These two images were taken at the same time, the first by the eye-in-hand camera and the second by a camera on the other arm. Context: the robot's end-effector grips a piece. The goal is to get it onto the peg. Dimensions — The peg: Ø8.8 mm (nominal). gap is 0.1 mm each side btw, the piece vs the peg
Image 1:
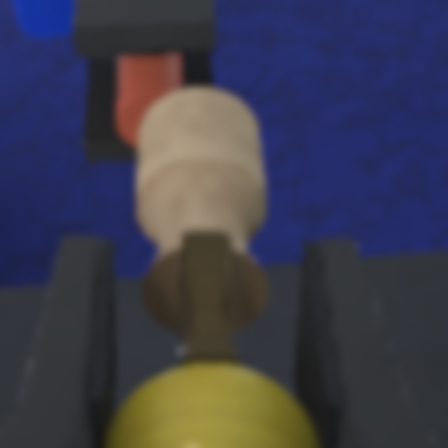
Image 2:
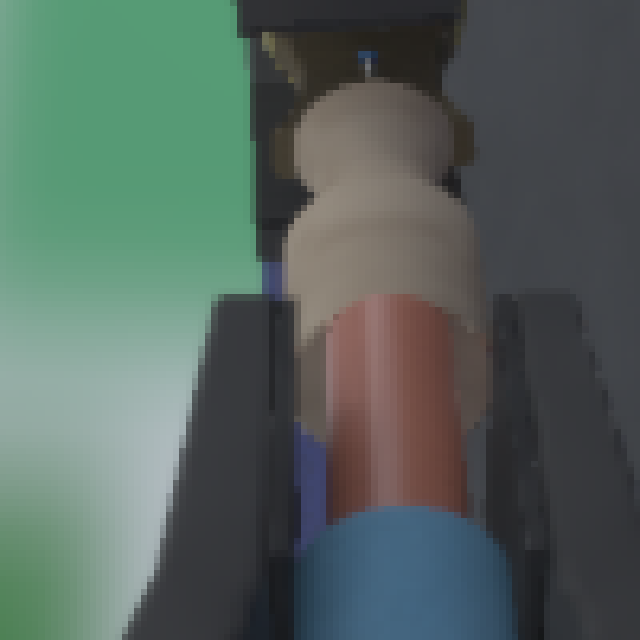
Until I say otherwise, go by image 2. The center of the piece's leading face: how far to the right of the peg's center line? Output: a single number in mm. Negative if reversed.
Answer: 0.0
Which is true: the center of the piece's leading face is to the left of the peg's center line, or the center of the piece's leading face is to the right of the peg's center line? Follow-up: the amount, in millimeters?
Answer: 0.0 mm
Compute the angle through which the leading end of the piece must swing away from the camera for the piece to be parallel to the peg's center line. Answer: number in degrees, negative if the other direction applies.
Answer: -1
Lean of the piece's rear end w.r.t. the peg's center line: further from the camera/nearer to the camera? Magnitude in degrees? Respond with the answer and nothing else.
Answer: 1° nearer
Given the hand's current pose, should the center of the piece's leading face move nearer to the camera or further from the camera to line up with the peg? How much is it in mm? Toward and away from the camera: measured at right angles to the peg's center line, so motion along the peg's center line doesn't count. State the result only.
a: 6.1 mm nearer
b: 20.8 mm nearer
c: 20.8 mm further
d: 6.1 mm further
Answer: a
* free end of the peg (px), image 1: x=151, y=123
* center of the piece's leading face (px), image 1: x=198, y=135
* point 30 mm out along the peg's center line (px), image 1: x=152, y=296
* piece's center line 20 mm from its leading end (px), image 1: x=202, y=243
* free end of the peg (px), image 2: x=390, y=343
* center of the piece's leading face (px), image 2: x=392, y=385
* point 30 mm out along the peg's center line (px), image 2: x=377, y=92
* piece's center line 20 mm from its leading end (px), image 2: x=378, y=204
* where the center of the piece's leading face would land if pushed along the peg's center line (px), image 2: x=393, y=411
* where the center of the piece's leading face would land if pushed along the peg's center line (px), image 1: x=198, y=123
